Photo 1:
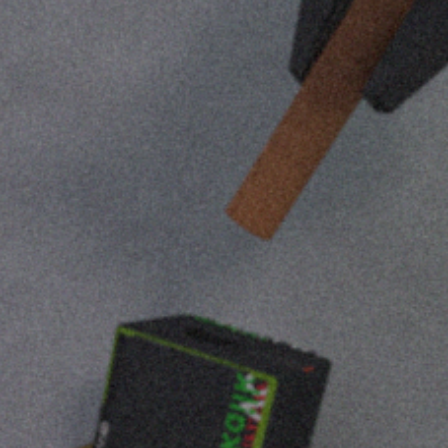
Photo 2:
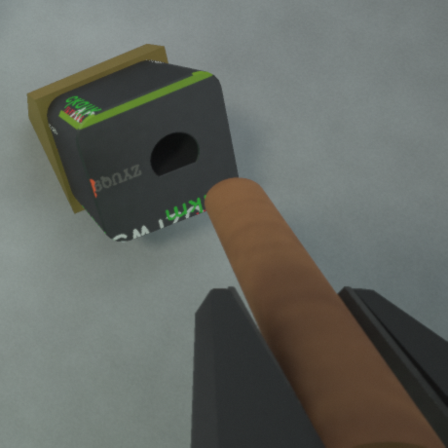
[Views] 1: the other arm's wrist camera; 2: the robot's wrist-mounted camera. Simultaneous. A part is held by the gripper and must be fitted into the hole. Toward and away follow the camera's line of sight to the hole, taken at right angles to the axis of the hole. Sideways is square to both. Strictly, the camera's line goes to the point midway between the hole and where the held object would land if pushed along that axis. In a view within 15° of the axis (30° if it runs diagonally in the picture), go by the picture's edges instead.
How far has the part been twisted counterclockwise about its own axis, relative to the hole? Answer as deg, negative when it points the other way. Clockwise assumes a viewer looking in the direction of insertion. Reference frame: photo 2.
0
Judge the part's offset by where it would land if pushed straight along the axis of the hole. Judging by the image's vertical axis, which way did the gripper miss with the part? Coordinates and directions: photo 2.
Down
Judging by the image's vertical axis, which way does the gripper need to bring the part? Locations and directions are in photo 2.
Up
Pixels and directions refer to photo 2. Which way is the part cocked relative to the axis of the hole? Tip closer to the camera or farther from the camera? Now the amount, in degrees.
13° farther
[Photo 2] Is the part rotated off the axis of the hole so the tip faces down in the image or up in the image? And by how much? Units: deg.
16° up
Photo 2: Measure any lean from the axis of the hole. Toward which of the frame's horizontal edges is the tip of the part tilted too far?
Toward the top edge
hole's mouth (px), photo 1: (213, 338)
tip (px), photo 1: (248, 225)
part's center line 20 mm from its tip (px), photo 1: (302, 139)
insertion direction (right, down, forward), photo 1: [-0.25, 0.93, 0.28]
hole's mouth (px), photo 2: (174, 156)
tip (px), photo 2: (234, 201)
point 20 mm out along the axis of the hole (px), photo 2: (226, 185)
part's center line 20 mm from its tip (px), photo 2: (269, 262)
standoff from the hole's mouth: 24.1 mm
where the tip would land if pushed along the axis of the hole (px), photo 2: (171, 163)
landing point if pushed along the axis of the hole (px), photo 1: (221, 339)
